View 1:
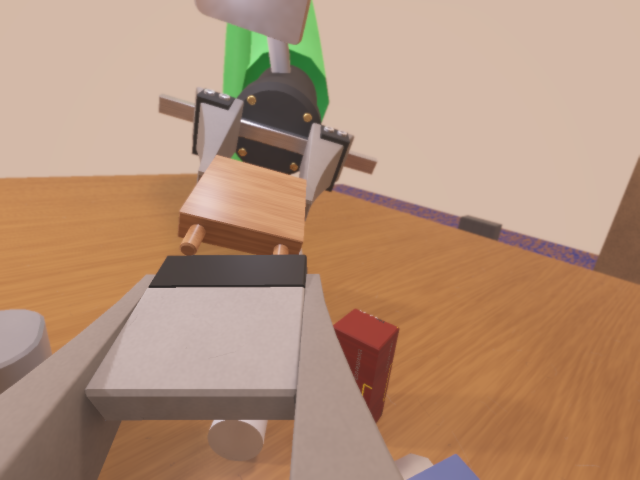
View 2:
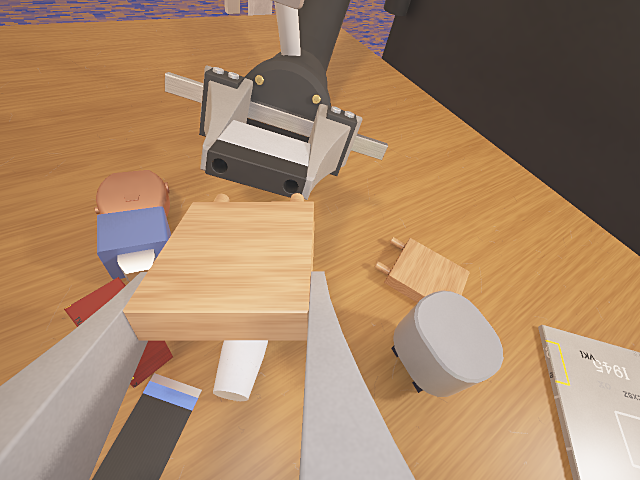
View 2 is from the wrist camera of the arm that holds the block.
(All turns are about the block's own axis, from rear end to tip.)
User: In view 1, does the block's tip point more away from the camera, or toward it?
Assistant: Toward

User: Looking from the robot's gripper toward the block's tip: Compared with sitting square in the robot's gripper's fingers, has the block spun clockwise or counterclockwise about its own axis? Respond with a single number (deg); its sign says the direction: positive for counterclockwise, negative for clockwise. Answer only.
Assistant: 0.0
